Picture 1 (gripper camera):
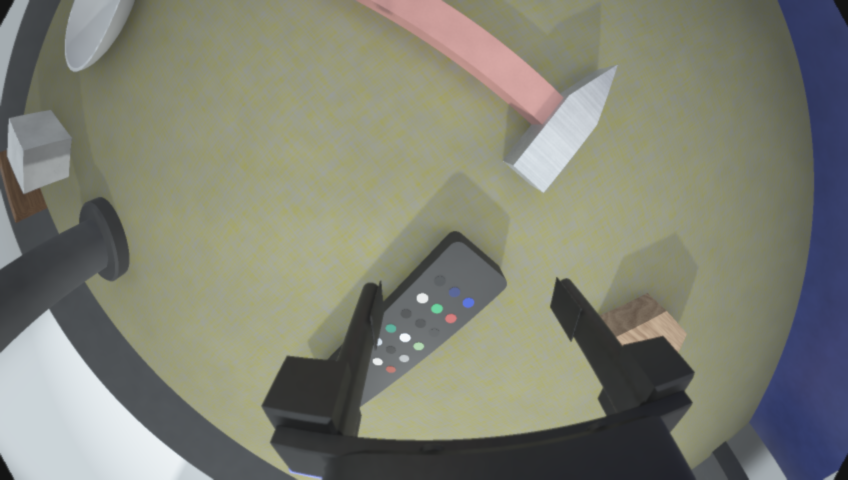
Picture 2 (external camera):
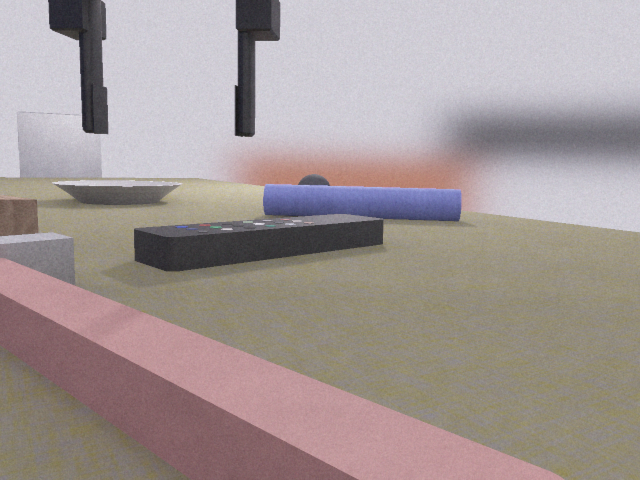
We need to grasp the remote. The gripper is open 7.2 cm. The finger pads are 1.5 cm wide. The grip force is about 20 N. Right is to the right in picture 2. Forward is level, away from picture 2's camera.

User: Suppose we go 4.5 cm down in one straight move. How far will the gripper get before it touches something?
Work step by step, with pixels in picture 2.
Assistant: Path of the gripper's tip: (169, 134) to (170, 223)
Height above the table: 7.1 cm to 2.5 cm
Nothing is in the way.
Answer: All the way
